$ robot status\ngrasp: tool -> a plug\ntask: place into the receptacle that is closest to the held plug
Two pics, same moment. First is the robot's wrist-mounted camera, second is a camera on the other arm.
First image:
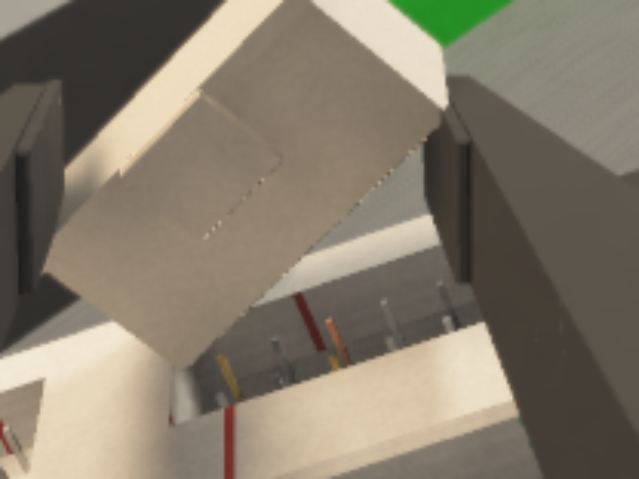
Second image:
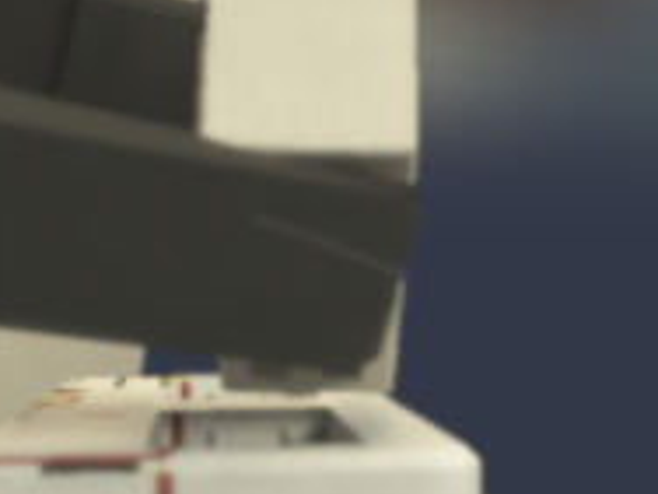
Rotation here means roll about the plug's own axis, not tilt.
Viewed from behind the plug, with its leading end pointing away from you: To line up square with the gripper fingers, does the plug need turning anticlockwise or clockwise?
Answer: Anticlockwise
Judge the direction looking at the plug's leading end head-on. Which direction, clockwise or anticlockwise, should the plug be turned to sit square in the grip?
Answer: Clockwise
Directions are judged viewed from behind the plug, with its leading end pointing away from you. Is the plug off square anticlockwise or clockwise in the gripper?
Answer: Clockwise
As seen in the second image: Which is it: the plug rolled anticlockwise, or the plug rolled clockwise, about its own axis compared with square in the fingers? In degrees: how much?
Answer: Anticlockwise, 5 deg
